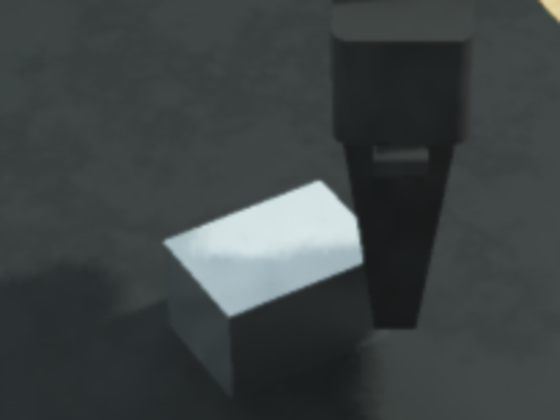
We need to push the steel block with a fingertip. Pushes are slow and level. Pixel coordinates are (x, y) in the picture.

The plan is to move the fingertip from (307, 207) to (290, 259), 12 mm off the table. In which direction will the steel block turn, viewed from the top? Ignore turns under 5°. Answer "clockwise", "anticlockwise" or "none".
clockwise
